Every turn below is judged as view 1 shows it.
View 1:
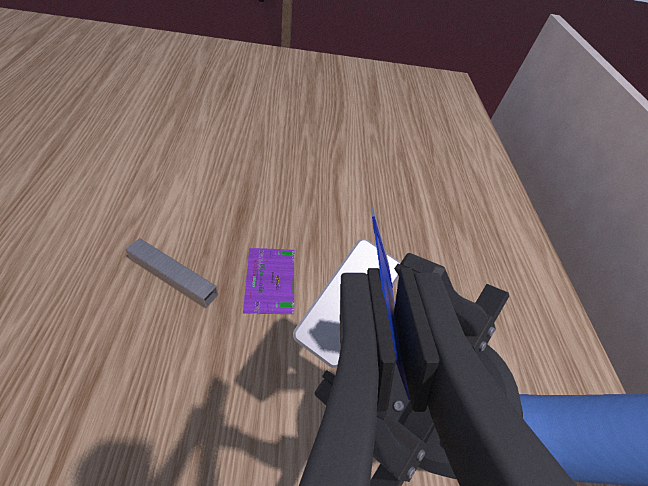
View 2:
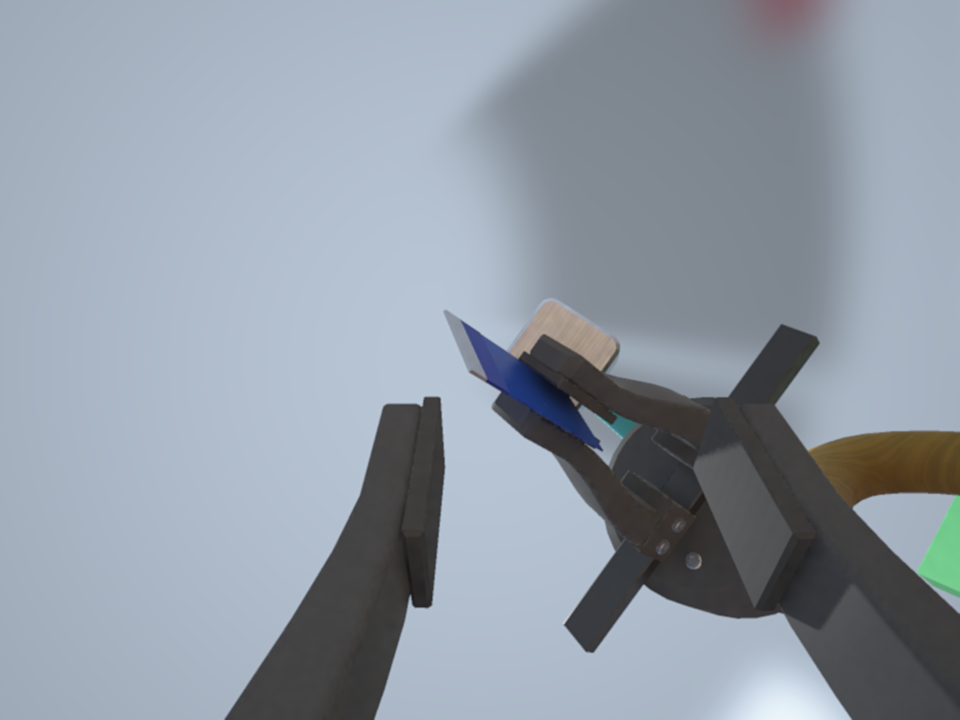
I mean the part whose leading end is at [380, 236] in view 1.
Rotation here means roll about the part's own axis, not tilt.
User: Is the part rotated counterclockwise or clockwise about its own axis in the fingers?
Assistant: Counterclockwise

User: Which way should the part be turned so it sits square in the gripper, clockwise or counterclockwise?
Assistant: Clockwise
